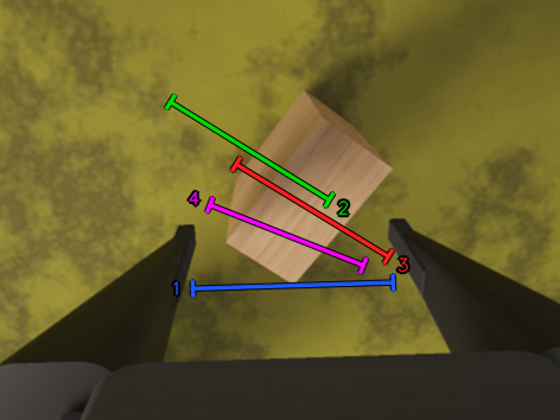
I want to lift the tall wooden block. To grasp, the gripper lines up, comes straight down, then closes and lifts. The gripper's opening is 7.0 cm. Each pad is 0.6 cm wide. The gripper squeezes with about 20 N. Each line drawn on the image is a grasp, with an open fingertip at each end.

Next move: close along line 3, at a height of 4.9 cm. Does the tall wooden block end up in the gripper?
Yes.
